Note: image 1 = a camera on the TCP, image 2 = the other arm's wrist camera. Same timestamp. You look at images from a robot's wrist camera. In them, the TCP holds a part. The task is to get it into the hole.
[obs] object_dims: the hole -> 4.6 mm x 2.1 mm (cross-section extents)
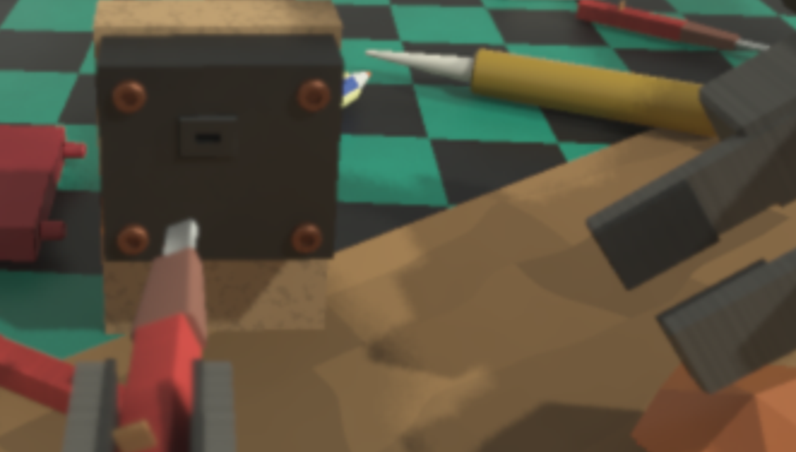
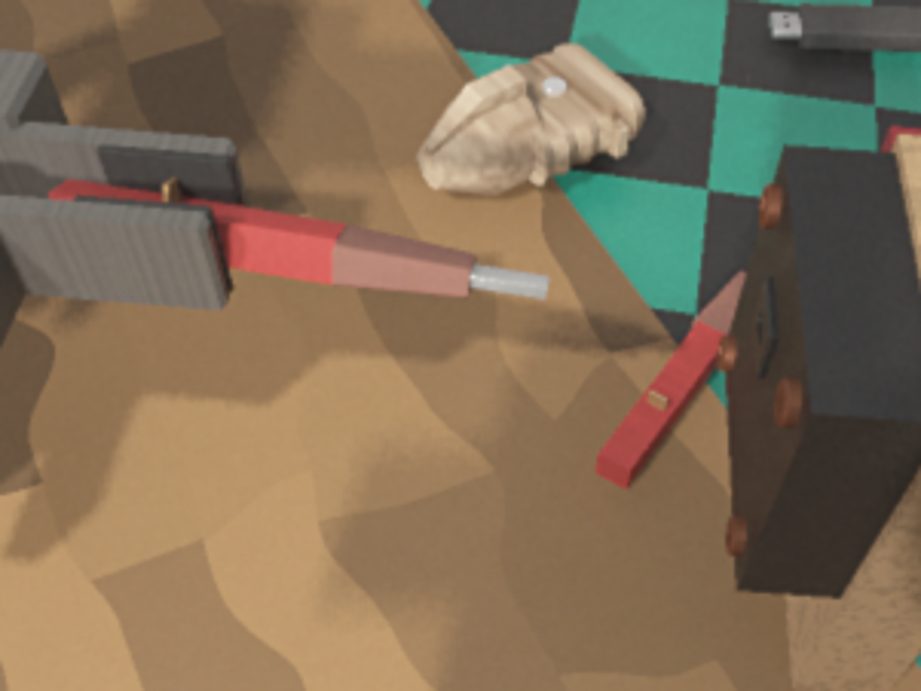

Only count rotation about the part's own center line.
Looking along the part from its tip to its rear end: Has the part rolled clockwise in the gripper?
yes
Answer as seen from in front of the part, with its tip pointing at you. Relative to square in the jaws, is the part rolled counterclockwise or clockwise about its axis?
clockwise
